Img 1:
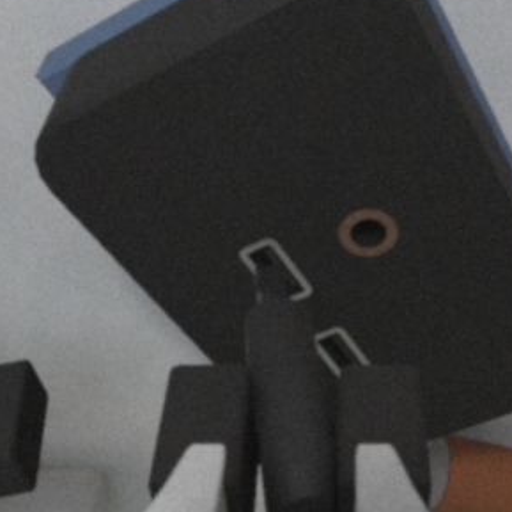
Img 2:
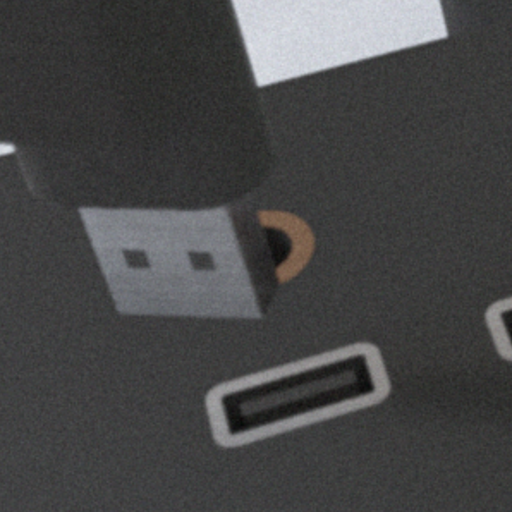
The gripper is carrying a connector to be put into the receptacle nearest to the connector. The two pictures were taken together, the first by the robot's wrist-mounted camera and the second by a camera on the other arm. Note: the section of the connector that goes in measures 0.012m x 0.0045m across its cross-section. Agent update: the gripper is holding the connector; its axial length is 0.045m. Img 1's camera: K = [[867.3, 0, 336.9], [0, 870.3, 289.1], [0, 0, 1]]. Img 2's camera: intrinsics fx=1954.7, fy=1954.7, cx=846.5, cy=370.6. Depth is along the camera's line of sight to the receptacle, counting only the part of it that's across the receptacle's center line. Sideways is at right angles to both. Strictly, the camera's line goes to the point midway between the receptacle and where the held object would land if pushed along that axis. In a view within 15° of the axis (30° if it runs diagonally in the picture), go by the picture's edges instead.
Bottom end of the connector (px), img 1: (270, 294)
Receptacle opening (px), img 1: (276, 272)
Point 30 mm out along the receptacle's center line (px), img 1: (266, 406)
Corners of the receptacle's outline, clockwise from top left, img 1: (246, 254), (269, 243), (306, 290), (283, 300)
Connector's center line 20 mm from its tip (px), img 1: (284, 381)
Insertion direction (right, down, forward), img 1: [0.00, -0.67, 0.74]
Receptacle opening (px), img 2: (298, 394)
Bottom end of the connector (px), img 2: (200, 300)
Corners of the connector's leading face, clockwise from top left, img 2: (141, 281), (282, 285), (262, 320), (118, 316)
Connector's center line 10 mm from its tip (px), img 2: (164, 196)
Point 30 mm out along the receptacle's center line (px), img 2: (198, 126)
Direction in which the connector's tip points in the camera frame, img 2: [0.07, 0.76, 0.64]
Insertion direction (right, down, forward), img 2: [0.02, 0.65, 0.76]
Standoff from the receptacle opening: 11 mm
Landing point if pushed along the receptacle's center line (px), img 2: (237, 391)
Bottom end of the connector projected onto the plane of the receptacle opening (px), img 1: (274, 249)
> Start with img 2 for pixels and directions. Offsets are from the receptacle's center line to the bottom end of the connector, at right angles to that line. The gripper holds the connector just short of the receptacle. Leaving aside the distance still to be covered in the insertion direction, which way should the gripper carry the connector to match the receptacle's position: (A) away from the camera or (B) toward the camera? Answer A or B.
B
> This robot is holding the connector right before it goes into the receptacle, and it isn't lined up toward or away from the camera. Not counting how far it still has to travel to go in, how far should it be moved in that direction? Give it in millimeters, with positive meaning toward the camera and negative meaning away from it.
+3 mm
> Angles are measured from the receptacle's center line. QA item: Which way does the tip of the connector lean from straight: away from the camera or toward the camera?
The tip leans 9.7° toward the camera.
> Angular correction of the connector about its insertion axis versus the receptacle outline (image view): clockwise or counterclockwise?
counterclockwise
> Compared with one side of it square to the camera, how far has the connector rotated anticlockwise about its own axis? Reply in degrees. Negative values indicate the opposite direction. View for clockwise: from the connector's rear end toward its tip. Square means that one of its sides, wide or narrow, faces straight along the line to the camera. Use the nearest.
-32.5
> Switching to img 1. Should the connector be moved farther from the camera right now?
Yes
